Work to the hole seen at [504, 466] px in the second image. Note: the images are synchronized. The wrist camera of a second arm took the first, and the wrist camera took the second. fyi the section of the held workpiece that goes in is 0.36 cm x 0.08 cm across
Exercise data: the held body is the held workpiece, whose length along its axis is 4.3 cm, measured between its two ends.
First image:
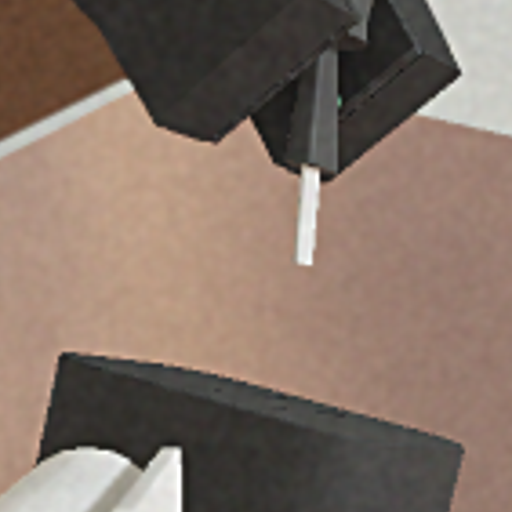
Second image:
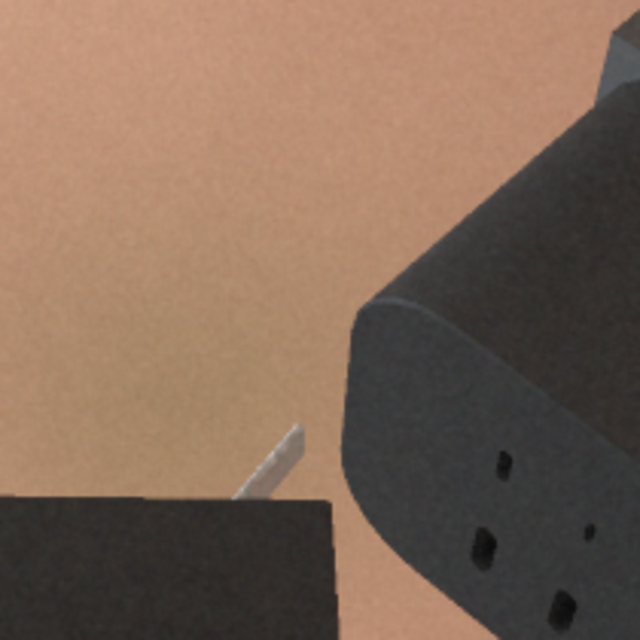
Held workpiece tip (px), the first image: (302,264)
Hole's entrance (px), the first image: (278,408)
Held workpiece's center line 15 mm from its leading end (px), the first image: (315,121)
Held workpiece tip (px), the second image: (300,439)
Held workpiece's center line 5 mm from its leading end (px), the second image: (259,487)
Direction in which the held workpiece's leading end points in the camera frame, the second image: [0.60, -0.72, 0.33]
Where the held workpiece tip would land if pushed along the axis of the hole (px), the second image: (458,300)
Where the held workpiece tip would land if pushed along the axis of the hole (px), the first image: (266,418)
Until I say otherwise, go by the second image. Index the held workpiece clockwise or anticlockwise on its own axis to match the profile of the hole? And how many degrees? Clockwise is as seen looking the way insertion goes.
Hard to tell from this view: somewhere between 11 deg clockwise and 18 deg anticlockwise. I'd look again from closer, or from another side.
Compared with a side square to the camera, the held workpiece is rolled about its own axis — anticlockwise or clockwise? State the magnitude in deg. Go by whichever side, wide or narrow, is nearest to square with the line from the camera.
Hard to tell from this view: somewhere between 3 deg anticlockwise and 32 deg anticlockwise. I'd look again from closer, or from another side.
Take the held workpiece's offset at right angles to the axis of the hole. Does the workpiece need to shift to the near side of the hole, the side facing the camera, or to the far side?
far
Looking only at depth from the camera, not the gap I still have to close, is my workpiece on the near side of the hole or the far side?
It's on the near side.
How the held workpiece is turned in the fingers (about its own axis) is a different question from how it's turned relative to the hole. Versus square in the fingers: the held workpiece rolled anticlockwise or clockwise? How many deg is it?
Hard to tell from this view: somewhere between 16 deg clockwise and 13 deg anticlockwise. I'd look again from closer, or from another side.
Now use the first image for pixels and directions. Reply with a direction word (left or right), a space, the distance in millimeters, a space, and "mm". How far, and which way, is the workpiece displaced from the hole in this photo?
left 1.1 mm
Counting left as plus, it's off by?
1.1 mm
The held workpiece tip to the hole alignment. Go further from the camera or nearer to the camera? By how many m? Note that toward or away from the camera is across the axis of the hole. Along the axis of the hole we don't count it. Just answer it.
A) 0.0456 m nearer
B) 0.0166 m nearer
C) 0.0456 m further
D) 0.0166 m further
D
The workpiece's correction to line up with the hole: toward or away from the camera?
Away
